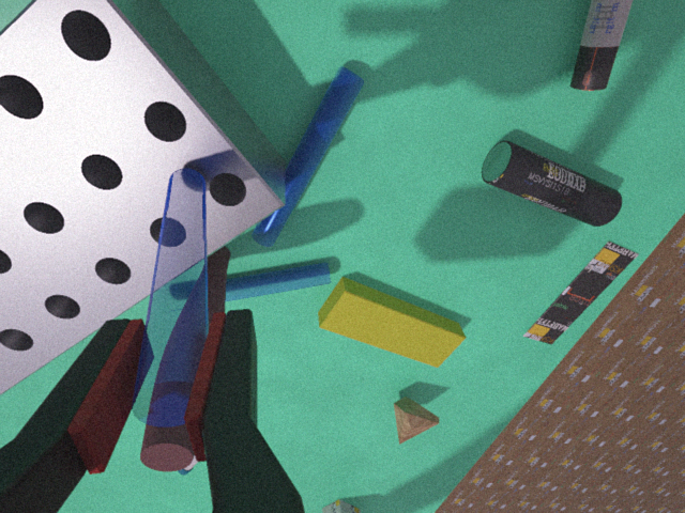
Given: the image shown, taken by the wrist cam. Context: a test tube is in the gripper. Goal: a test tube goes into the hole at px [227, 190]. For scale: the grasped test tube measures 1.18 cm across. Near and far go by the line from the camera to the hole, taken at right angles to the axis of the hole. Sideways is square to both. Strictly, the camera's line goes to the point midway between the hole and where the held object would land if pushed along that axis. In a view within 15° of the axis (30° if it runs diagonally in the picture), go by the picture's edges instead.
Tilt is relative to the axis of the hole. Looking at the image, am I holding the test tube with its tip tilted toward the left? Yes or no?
Yes
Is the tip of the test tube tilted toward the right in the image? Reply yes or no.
no
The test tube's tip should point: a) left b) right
b
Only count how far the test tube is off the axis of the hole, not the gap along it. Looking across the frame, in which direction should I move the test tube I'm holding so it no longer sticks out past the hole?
To the right.
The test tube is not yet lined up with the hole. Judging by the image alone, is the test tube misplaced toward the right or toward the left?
Toward the left
